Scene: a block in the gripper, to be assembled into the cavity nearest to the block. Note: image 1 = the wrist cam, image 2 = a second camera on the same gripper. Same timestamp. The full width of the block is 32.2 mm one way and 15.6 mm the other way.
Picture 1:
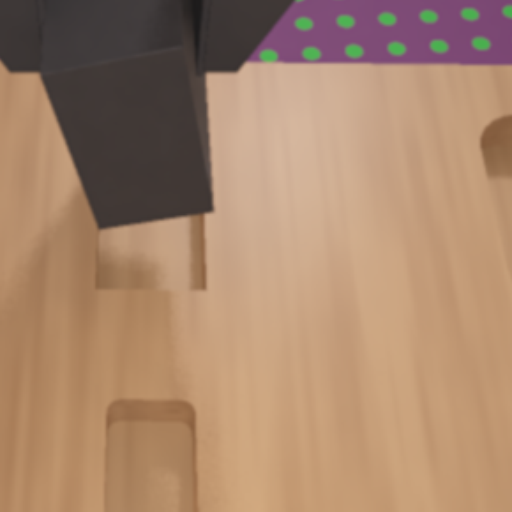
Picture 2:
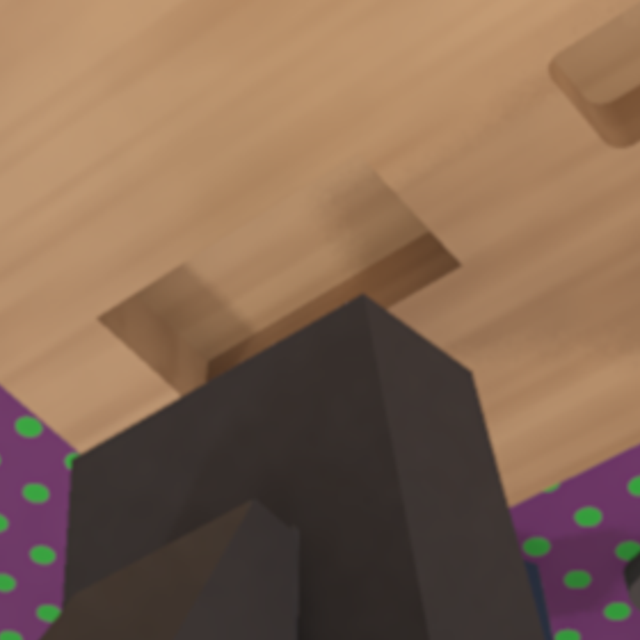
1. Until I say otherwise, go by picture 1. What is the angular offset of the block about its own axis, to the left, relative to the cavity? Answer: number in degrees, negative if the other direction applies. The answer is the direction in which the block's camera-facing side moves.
-1
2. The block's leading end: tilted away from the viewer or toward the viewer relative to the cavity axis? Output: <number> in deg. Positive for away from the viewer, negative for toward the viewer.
-1
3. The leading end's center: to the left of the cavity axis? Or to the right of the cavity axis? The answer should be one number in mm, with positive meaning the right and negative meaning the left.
0.0
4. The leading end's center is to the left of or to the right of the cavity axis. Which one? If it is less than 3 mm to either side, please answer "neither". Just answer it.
neither
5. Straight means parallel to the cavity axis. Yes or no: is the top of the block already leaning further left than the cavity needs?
yes
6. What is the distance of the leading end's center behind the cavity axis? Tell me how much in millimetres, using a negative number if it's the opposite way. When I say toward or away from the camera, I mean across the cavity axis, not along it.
0.2
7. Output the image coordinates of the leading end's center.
[154, 133]
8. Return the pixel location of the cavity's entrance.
[151, 202]
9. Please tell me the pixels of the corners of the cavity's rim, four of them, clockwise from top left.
[100, 122], [201, 123], [207, 290], [95, 289]
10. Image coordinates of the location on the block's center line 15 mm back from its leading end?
[131, 42]
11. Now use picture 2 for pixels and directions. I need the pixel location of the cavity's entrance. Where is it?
[275, 292]
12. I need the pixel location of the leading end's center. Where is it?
[268, 414]
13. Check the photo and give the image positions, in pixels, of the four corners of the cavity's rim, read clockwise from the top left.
[95, 318], [358, 153], [463, 265], [202, 415]
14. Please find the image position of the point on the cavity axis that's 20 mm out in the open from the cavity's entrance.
[269, 478]
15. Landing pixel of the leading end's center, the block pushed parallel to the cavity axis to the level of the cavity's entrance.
[273, 293]
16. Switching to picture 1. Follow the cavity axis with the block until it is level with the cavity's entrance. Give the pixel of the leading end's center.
[151, 200]
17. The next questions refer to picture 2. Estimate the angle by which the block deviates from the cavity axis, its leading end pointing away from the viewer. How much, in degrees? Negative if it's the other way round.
-11
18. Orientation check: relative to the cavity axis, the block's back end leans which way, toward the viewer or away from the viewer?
Away
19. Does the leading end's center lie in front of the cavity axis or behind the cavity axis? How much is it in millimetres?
0.1 mm behind
